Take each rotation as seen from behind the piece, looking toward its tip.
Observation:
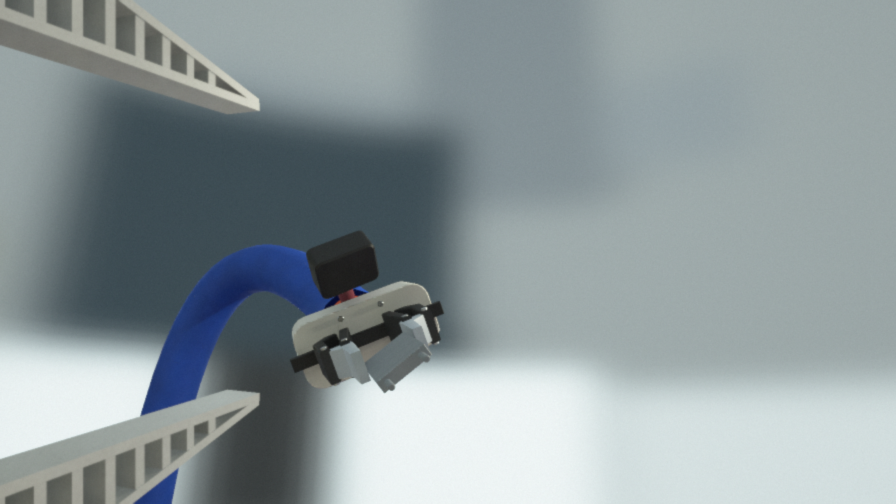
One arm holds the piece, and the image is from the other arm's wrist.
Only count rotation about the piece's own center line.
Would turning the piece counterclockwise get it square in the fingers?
yes
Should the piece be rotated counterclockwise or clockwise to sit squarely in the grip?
counterclockwise
